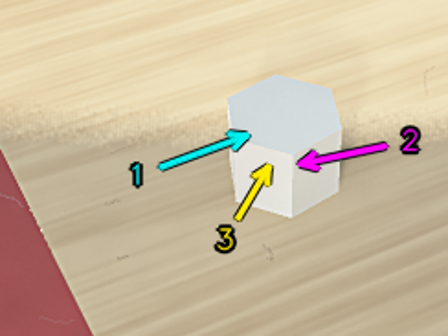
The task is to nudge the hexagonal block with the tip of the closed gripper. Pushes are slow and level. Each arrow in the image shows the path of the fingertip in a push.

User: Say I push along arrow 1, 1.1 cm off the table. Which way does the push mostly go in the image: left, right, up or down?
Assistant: right

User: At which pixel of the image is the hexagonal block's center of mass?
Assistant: (283, 145)

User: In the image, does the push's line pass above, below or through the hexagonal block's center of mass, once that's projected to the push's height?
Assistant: Above it

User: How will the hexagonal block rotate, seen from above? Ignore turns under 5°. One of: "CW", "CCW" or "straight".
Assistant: CW
